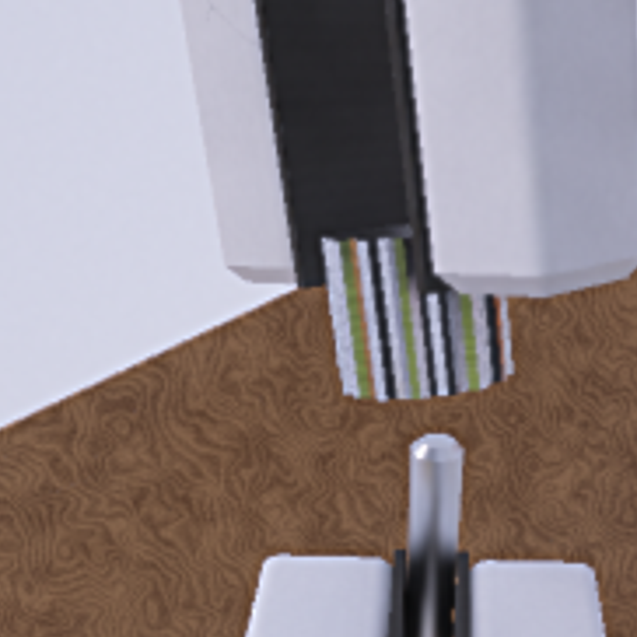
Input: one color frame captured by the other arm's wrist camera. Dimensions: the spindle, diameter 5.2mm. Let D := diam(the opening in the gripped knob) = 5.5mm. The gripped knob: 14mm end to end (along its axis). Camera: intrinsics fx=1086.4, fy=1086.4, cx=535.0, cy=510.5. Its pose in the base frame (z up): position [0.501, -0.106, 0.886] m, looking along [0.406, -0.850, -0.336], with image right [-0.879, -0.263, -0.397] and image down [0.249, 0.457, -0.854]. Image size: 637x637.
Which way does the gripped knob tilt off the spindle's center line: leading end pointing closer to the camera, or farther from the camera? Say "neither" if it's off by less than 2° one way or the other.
Closer
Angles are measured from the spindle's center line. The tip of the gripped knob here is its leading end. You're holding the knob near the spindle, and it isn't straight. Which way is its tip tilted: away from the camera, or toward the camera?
toward
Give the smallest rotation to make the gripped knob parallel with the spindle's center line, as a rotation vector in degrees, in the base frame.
[-7, -12, -4]
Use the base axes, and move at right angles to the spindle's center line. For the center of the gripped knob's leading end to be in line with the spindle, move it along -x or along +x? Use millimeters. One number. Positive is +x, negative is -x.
-0.7
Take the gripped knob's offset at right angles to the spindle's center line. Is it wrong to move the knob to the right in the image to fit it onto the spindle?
No
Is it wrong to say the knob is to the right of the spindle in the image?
Yes
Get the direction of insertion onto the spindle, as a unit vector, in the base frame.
[0.49, 0.00, -0.87]
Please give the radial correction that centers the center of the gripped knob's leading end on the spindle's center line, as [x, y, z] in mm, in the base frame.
[-0.7, -1.2, -0.4]
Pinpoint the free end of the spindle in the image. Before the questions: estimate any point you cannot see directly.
[437, 440]
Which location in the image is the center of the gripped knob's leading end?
[427, 379]
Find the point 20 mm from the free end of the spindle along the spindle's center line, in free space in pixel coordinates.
[447, 236]
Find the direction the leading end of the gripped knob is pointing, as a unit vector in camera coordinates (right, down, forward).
[0.08, 0.94, 0.33]
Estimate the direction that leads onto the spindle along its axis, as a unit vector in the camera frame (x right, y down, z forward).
[-0.09, 0.87, 0.49]
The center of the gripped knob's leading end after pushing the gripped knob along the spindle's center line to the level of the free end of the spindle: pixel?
[425, 444]
